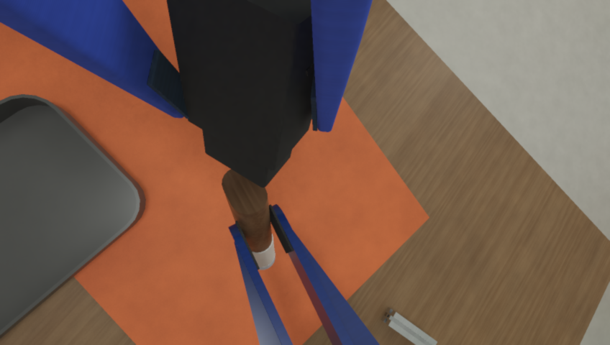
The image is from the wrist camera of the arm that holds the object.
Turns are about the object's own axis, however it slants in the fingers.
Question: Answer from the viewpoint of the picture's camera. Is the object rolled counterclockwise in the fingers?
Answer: no
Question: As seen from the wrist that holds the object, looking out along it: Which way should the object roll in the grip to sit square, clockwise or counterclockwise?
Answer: counterclockwise
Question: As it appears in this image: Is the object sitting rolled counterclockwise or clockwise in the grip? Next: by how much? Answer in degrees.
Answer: clockwise, 23 deg
